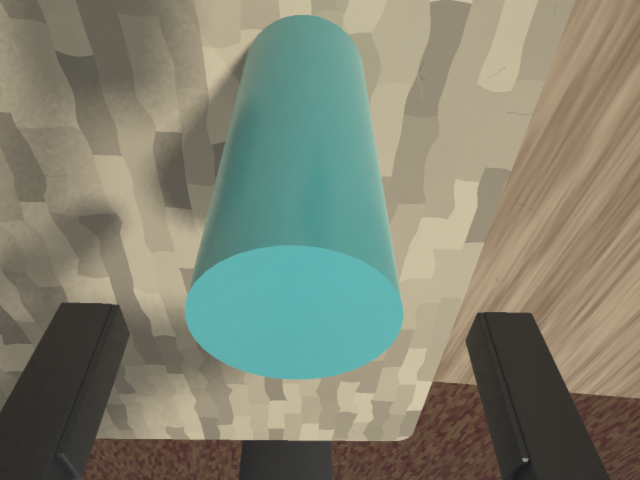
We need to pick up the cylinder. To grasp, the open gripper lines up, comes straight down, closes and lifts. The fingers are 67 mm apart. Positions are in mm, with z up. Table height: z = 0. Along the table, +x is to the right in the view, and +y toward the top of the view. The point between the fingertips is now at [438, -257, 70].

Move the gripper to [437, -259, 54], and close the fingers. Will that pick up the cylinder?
No

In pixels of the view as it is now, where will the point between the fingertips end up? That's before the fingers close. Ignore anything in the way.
[294, 270]

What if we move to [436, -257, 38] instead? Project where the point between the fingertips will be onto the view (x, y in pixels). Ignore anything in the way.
[292, 215]

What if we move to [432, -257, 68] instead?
[268, 314]

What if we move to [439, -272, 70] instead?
[304, 364]

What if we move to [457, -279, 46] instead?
[377, 298]

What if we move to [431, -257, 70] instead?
[260, 322]

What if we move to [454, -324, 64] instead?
[359, 443]

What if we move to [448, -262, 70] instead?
[347, 339]
